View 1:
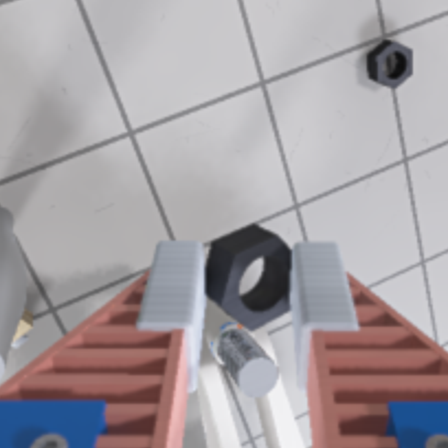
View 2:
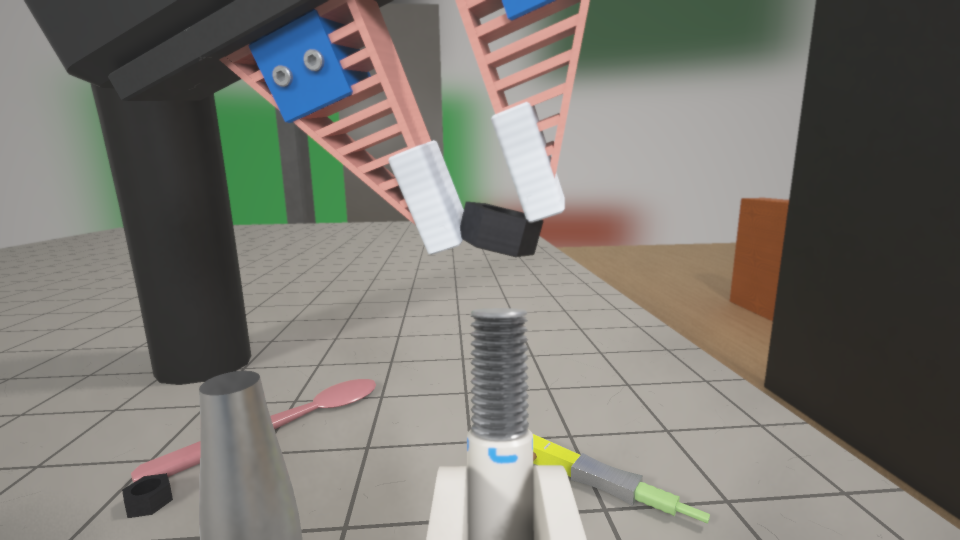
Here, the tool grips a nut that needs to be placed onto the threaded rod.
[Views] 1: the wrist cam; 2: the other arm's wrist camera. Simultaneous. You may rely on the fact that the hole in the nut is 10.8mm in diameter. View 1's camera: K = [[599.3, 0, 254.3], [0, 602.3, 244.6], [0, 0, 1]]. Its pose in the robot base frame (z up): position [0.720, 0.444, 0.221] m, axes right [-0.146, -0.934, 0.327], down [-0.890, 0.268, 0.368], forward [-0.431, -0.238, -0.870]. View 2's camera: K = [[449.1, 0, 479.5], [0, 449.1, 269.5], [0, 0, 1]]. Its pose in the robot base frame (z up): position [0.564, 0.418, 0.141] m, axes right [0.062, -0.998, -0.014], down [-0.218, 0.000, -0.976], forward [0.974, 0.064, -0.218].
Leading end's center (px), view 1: [239, 269]
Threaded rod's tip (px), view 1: [258, 377]
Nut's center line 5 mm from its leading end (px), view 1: [254, 277]
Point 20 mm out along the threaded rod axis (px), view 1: [289, 417]
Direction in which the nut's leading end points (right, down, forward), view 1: [-0.55, -0.29, 0.78]
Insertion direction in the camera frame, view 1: [-0.28, -0.17, 0.95]
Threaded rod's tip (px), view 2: [498, 310]
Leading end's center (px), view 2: [495, 246]
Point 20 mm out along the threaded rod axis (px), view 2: [498, 193]
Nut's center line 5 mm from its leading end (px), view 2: [501, 225]
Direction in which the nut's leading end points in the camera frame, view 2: [-0.23, 0.95, 0.23]
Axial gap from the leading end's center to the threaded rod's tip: 12.4 mm
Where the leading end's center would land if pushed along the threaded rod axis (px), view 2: [496, 299]
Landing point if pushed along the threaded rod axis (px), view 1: [224, 256]
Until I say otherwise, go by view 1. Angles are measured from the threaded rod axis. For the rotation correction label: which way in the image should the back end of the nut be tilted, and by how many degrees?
Left, 17°
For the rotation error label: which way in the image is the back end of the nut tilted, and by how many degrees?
Right, 17°
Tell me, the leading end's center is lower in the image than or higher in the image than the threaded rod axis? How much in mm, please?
Higher, 27.5 mm
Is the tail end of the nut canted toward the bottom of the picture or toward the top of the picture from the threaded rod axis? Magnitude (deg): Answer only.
Down, 9°
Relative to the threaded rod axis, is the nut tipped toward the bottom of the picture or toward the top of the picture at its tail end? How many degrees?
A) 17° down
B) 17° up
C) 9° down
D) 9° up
C
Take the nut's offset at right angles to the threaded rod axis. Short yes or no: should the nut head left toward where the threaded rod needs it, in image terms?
No
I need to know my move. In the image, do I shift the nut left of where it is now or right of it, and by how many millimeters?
Right of it, 7.5 mm
